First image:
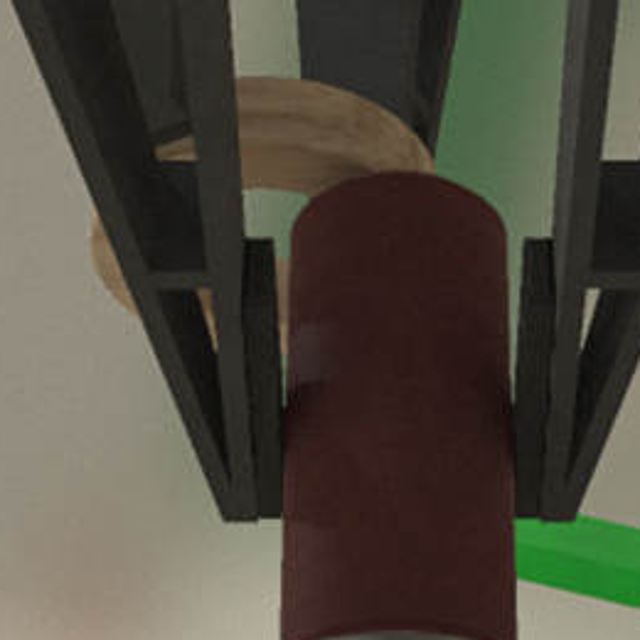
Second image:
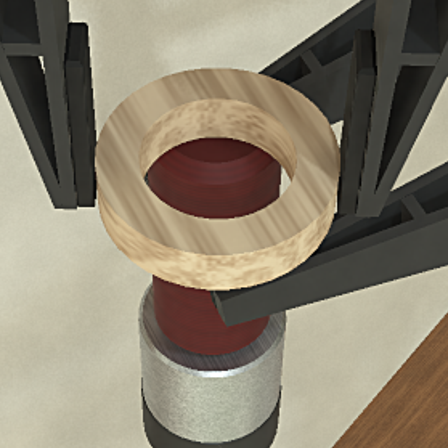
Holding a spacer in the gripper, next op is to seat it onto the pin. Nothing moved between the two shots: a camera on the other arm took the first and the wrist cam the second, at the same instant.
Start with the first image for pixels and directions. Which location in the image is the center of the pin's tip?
[398, 223]
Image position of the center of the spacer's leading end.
[265, 259]
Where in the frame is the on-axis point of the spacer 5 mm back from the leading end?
[266, 209]
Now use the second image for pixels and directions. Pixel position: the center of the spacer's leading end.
[216, 194]
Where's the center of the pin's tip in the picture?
[215, 121]
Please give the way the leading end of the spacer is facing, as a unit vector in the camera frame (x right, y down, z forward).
[-0.01, 0.55, 0.83]
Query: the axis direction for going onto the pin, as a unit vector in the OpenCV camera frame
[0.00, 0.55, 0.83]
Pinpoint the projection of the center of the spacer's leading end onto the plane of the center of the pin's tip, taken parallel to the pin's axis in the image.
[216, 195]
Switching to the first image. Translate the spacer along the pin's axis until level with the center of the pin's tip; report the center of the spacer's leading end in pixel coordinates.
[265, 262]
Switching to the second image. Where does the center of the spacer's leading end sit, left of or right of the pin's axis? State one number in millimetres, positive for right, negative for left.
0.3
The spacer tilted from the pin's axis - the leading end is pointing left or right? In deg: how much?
0°
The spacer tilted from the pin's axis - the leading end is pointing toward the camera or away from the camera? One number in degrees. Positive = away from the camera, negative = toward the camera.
0
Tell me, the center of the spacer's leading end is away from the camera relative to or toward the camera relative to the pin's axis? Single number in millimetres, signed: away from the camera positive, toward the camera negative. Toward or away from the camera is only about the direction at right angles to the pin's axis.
-12.0
